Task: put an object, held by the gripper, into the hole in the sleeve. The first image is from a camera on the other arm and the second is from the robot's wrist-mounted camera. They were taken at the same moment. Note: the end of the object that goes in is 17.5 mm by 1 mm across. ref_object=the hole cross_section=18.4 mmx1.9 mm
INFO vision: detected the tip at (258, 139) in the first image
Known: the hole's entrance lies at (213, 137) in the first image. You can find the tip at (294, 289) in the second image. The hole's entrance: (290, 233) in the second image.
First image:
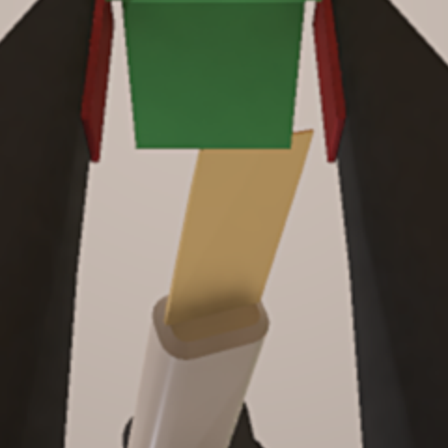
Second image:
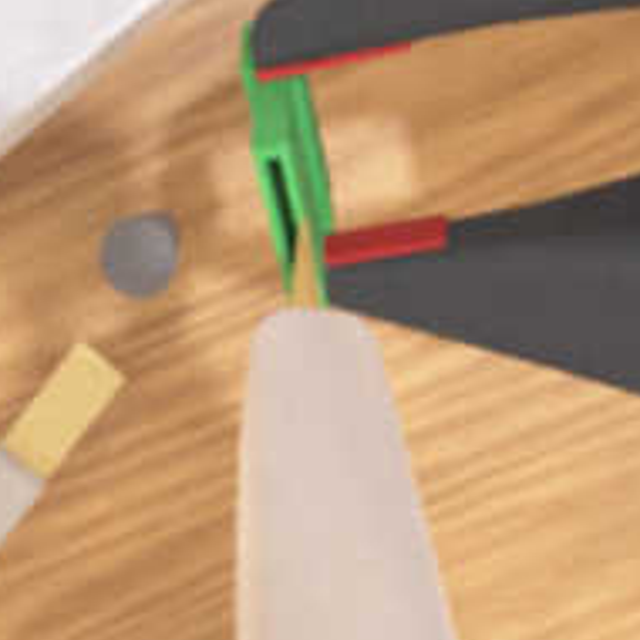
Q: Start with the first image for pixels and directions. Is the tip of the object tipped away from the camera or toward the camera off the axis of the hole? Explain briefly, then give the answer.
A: Tip at (258, 139)
50 mm back along its center line: (206, 337)
If it were straight, that would be at (247, 324)
The difference has a component of 17.1 px toward the camera
At about 5.26 px/mm, that's 17.1 / 5.26 = 3.3 mm
Its tail end leans asin(3.3 / 50) = 4° that way, so its tip points away from the camera
Answer: Away
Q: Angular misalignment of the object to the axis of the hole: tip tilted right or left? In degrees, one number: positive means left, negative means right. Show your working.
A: Tip at (258, 139)
50 mm back along its center line: (206, 337)
If it were straight, that would be at (247, 324)
The difference has a component of 41.3 px left
At about 5.59 px/mm, that's 41.3 / 5.59 = 7.4 mm
Its tail end leans asin(7.4 / 50) = 9° that way, so its tip points right
Answer: -9
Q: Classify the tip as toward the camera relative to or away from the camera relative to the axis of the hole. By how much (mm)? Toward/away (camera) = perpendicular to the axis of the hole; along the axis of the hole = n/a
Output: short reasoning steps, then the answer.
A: The first image: tip at (258, 139), hole at (213, 137)
The second image: tip at (294, 289), hole at (290, 233)
Let g be the gap along the axis, d the offset away from the first image's camera, and s the offset to the right in the first image
s ≈ 6.2 mm
In the first image it looks 0.3 mm out along the axis: 0.67 g - 0.75 d + 0.03 s = 0.3
In the second image it looks 0.4 mm across the axis (right is positive): -0.97 d + 0.26 s = 0.4
Solving: g = 1.6 mm, d = 1.2 mm
Answer: 1.2 mm away
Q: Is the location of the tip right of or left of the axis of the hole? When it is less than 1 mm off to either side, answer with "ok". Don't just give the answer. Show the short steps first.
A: Tip at (258, 139), hole at (213, 137)
Gap along the axis ≈ 1.6 mm
Pushed straight in, it lands at (258, 131)
Its miss has a component of 45.2 px right
Scale that way ≈ 7.31 px/mm
Offset = 45.2 / 7.31 = 6.2 mm
Answer: Right
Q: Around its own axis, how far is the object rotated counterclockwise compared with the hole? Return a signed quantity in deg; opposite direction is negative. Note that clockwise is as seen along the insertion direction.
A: -20
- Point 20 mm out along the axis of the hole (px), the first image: (213, 224)
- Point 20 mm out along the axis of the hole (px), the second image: (291, 307)
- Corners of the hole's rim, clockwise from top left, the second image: (263, 159), (279, 156), (315, 302), (300, 306)
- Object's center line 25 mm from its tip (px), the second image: (301, 352)
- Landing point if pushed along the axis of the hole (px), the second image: (294, 284)
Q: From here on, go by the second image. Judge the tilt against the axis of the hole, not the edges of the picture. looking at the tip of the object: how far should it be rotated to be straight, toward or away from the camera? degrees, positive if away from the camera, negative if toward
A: -9°
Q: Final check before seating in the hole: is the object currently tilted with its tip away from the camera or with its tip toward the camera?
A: It is tilted with its tip 9° away from the camera.
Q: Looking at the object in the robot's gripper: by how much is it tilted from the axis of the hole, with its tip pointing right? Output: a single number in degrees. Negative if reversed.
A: -1
